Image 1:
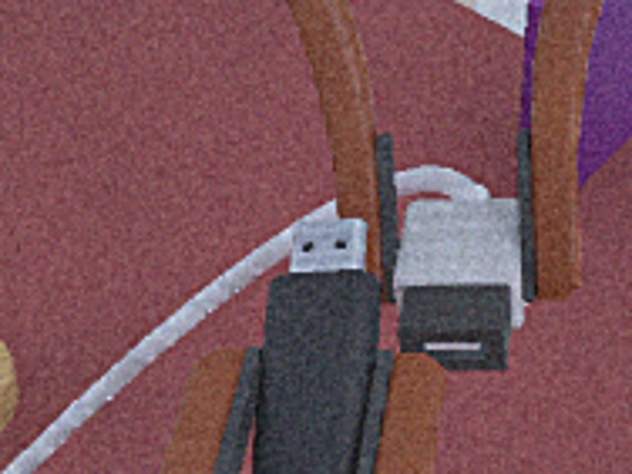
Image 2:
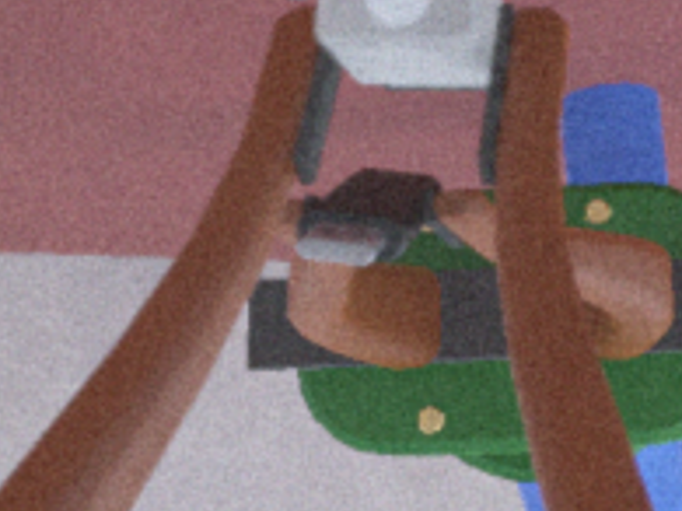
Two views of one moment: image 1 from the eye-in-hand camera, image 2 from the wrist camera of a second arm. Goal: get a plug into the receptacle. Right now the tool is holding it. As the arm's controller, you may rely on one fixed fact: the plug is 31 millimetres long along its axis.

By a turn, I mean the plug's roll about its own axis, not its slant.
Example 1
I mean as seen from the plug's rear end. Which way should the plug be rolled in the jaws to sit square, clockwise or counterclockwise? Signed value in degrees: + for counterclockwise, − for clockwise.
-9.0
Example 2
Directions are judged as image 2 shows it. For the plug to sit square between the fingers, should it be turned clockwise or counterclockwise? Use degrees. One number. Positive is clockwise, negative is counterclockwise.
-9.0
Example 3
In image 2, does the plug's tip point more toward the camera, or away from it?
toward
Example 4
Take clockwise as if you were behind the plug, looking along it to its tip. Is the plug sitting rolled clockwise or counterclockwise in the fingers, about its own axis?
counterclockwise
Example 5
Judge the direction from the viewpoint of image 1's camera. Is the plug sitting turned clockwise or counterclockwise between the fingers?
counterclockwise
